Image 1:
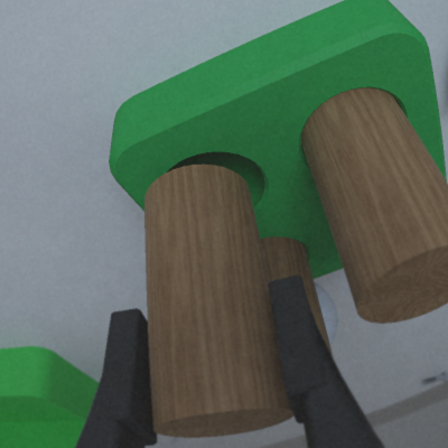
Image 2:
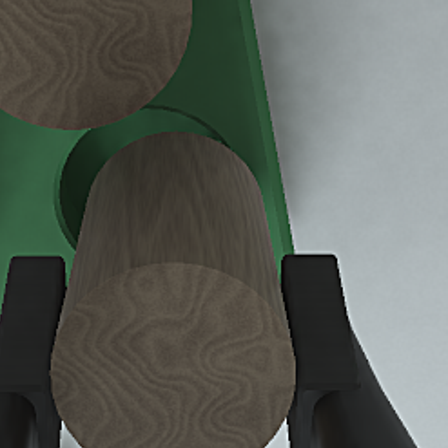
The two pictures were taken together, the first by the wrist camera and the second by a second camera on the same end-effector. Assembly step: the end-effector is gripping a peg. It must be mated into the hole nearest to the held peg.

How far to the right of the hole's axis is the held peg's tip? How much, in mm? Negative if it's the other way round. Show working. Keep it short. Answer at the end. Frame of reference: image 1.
Tip at (197, 201), hole at (213, 193)
Gap along the axis ≈ 3.1 mm
Pushed straight in, it lands at (196, 191)
Its miss has a component of 16.5 px to the left
Scale that way ≈ 4.06 px/mm
Offset = 16.5 / 4.06 = 4.1 mm
So: -4.1
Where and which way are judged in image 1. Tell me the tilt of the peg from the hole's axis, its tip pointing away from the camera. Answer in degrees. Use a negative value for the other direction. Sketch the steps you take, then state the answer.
If it were straight, the peg would be seen about 48° from end-on
It's seen about 51° from end-on
Its rear end leans 51 - 48 = 3° further from the camera, so its tip points nearer to the camera
So: -3
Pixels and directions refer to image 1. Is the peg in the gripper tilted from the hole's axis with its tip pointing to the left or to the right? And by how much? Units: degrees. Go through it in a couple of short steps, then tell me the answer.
Tip at (197, 201)
50 mm back along its center line: (223, 410)
If it were straight, that would be at (217, 406)
The difference has a component of 5.2 px to the right
At about 5.61 px/mm, that's 5.2 / 5.61 = 0.9 mm
Its rear end leans asin(0.9 / 50) = 1° that way, so its tip points to the left
So: 1° left
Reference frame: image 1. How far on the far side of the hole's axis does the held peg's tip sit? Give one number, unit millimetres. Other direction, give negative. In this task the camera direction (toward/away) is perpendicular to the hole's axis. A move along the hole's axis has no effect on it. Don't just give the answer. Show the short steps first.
Image 1: tip at (197, 201), hole at (213, 193)
Image 2: tip at (175, 218), hole at (149, 197)
Let g be the gap along the axis, d the offset away from image 1's camera, and s the offset to the right in image 1
s ≈ -4.1 mm
In image 1 it looks 1.3 mm out along the axis: 0.73 g + 0.68 d + 0.02 s = 1.3
In image 2 it looks 2.8 mm out along the axis: 0.36 g - 0.93 d - 0.13 s = 2.8
Solving: g = 3.1 mm, d = -1.3 mm
So: -1.3
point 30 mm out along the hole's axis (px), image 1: (226, 299)
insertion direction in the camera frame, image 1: [-0.09, -0.65, 0.75]
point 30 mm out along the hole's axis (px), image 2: (145, 284)
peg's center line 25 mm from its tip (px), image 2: (174, 280)
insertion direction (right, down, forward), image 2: [0.01, -0.43, 0.90]
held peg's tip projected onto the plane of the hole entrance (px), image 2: (175, 210)
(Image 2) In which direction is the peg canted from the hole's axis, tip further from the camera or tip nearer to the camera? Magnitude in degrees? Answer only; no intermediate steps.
4° further
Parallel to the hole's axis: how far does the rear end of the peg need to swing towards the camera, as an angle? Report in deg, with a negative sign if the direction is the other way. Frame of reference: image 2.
-4
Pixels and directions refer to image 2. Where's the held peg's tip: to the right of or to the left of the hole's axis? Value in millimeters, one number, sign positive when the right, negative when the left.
3.8
